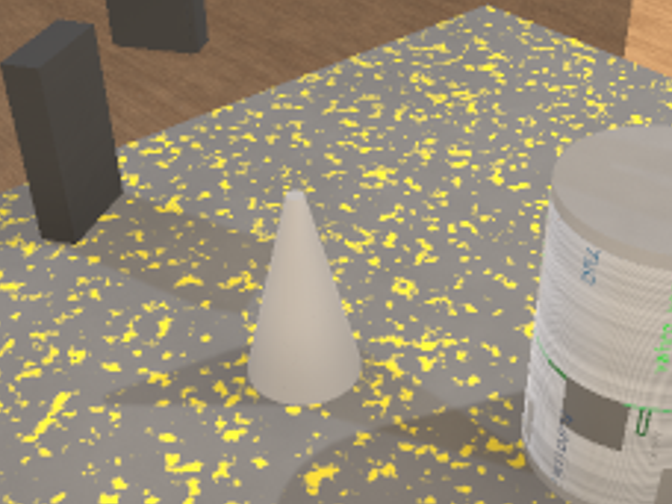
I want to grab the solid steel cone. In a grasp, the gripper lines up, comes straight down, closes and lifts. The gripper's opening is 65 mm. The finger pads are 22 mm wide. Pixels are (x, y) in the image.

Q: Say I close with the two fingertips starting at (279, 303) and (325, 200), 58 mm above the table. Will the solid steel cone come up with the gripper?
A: Yes
